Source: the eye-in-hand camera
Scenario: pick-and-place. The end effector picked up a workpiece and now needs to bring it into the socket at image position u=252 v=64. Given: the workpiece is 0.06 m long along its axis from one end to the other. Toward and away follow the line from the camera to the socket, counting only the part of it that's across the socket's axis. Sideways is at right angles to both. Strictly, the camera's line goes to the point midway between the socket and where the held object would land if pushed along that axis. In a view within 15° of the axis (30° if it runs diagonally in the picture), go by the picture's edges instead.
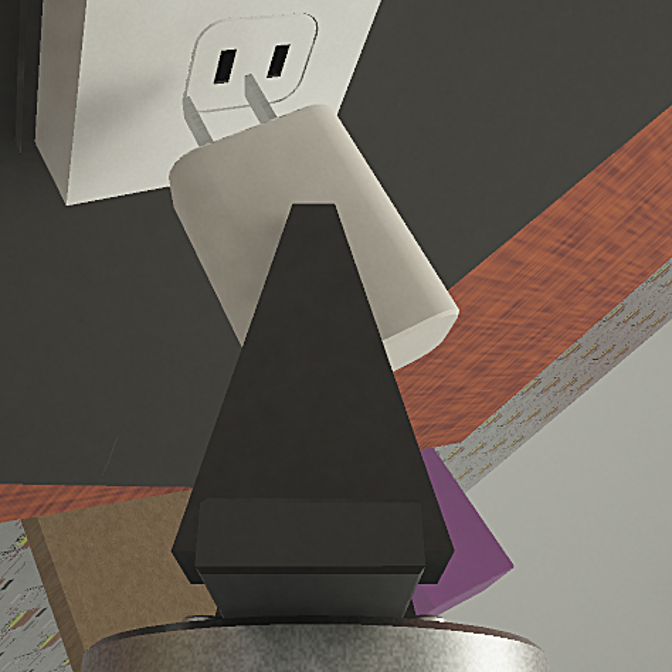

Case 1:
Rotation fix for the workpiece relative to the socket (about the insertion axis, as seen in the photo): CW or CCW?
CW
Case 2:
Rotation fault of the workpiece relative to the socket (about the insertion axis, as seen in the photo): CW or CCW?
CCW
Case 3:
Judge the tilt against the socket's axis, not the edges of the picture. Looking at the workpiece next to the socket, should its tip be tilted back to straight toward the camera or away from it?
Its tip should be tilted back away from the camera.
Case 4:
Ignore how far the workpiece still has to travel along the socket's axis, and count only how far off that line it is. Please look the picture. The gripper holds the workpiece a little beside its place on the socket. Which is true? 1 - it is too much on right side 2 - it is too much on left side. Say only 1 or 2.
2
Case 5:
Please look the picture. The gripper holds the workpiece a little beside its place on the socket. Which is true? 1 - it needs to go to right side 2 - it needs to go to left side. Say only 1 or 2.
1
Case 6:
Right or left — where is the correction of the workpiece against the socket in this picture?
Right
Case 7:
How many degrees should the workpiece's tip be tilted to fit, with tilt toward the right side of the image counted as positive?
-6°
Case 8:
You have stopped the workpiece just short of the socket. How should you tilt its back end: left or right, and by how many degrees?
Right, 6°
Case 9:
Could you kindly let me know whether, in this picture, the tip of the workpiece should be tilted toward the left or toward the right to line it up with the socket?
The tip should be tilted toward the left.
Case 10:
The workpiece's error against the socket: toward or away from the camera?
Toward
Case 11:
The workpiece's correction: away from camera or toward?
Away from the camera.
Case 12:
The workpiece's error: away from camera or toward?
Toward the camera.
